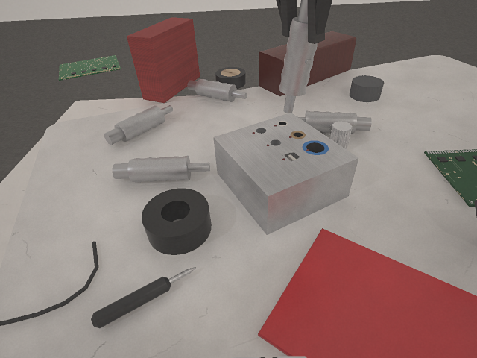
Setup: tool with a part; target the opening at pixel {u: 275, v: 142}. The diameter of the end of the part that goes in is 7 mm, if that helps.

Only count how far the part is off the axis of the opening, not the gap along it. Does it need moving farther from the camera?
No.
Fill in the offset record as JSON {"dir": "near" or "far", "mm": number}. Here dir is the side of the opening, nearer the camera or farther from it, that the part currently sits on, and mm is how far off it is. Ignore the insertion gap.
{"dir": "far", "mm": 25.0}
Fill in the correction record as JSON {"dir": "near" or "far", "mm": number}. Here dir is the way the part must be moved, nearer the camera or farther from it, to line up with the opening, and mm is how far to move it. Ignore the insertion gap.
{"dir": "near", "mm": 25.0}
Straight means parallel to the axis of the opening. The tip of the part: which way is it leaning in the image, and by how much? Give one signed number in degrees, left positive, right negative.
7.3°
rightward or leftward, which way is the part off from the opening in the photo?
rightward
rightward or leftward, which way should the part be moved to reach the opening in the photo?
leftward
